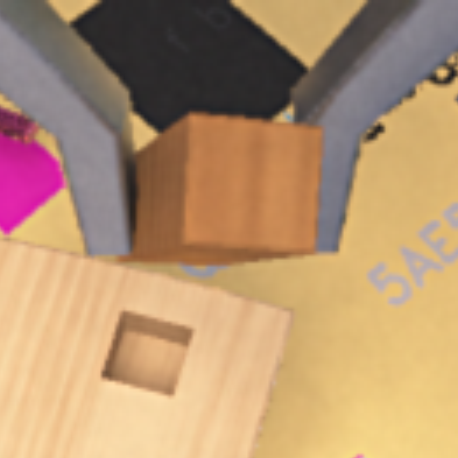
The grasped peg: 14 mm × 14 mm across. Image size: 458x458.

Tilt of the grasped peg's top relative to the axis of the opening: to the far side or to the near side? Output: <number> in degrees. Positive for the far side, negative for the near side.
-18
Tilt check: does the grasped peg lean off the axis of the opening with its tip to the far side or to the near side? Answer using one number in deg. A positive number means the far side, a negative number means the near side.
18
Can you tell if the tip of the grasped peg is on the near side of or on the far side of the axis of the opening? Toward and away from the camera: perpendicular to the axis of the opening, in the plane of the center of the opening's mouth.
near side
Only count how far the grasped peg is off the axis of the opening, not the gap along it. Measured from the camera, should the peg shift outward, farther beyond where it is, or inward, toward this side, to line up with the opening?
Outward
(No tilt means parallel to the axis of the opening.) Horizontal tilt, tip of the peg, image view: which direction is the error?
Left
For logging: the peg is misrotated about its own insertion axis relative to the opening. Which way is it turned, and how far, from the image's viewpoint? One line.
counterclockwise 16 degrees
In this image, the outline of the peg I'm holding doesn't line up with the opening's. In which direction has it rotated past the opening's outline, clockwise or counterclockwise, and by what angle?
Counterclockwise, 16°.
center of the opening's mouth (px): (147, 352)
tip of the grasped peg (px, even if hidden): (169, 214)
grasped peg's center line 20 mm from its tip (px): (206, 201)
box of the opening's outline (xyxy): [100, 309, 194, 397]
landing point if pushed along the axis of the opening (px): (166, 358)
